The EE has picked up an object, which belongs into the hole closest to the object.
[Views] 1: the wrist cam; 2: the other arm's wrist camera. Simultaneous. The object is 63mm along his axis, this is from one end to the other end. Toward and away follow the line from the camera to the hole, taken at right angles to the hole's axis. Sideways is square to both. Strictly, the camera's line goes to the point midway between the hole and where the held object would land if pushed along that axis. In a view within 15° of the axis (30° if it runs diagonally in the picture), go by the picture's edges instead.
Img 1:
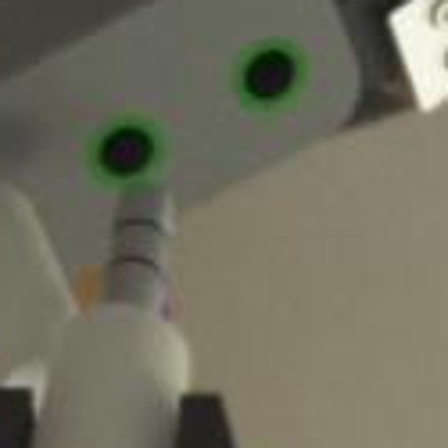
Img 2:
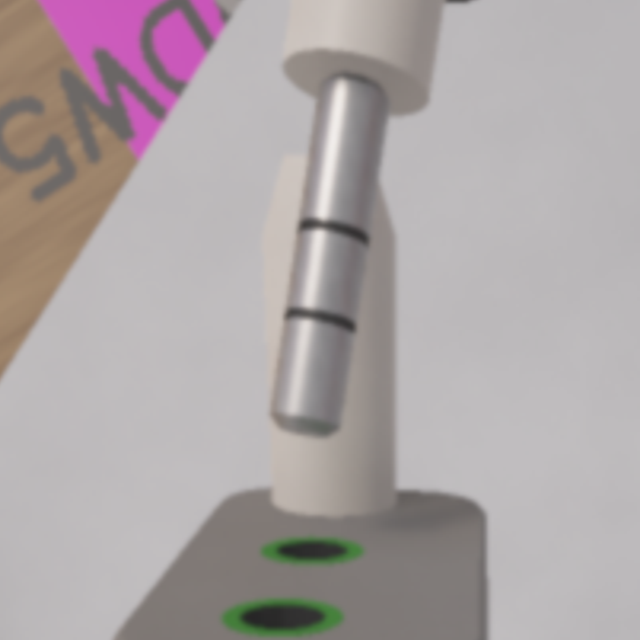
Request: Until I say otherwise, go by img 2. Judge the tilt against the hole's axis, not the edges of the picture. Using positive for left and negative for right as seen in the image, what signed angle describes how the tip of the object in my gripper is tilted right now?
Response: 10°
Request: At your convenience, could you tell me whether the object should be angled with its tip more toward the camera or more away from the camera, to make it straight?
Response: Away
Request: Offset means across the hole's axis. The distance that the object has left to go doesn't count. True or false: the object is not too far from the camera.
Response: False
